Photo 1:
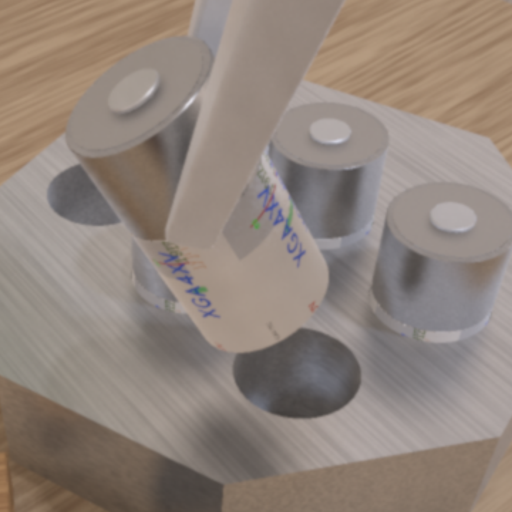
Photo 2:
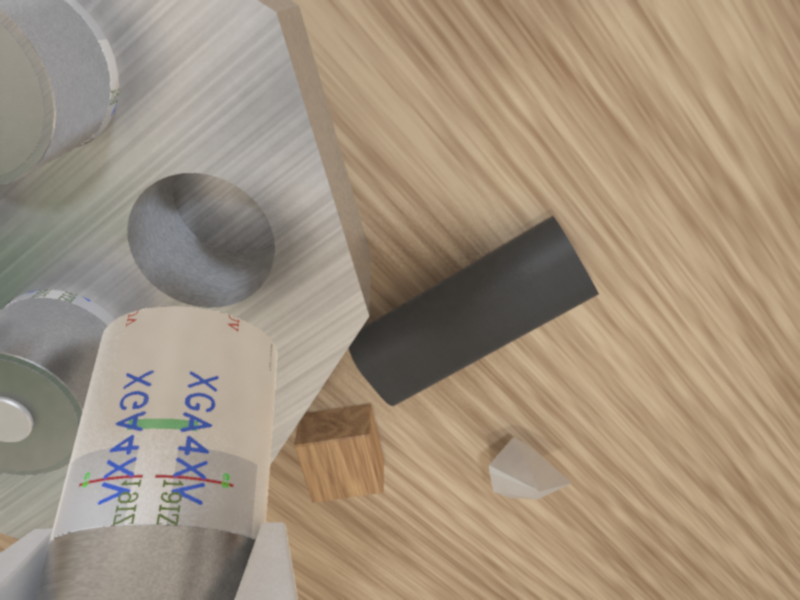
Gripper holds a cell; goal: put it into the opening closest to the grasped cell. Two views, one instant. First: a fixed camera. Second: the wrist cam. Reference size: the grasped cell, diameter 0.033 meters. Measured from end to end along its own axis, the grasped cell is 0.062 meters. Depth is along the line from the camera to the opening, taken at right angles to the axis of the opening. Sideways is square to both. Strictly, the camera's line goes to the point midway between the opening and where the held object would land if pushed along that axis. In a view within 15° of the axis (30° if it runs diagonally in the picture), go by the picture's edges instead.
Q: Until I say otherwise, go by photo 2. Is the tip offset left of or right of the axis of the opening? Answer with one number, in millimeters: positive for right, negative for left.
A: 10
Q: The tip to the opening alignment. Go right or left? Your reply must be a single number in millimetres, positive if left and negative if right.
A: 10
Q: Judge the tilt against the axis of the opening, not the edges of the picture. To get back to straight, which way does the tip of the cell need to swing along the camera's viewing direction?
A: Away from the camera
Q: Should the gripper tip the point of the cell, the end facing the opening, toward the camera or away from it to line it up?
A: Away from it
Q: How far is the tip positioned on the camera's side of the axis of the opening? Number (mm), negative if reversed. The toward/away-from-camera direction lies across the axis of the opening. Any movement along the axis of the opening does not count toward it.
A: -7
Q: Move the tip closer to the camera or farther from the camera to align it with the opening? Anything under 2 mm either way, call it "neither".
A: Closer
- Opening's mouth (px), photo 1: (296, 371)
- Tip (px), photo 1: (263, 298)
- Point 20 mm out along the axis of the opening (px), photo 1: (305, 313)
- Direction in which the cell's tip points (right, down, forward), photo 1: [0.50, 0.53, 0.68]
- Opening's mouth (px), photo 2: (201, 243)
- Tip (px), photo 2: (192, 350)
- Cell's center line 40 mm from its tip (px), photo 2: (158, 567)
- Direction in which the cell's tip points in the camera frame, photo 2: [-0.05, -0.83, 0.56]
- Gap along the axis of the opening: 28 mm
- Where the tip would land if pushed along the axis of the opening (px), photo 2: (225, 286)
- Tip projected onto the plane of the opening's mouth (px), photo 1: (254, 381)
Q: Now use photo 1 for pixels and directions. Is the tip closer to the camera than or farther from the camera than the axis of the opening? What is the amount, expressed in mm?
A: Closer, 5 mm
